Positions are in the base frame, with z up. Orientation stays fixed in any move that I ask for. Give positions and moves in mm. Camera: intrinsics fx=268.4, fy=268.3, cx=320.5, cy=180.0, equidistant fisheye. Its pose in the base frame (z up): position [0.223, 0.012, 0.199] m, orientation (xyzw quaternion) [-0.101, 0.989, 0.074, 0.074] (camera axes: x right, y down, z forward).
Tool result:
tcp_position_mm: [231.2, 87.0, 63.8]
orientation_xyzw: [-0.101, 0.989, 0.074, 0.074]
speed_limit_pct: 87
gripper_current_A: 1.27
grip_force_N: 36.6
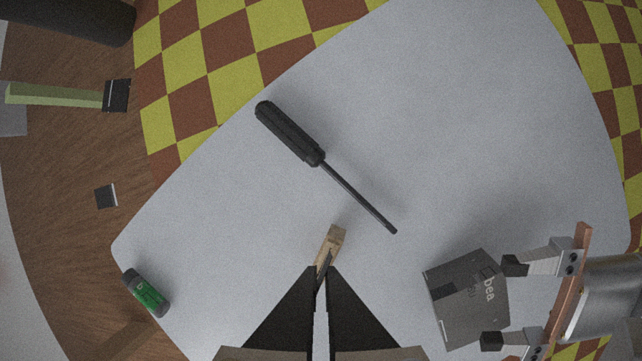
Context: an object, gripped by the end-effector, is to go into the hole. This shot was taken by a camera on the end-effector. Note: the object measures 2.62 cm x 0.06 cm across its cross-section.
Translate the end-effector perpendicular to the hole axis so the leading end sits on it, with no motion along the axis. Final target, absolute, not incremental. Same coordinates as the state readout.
[231.4, 86.8, 63.8]
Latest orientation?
[-0.101, 0.989, 0.074, 0.074]
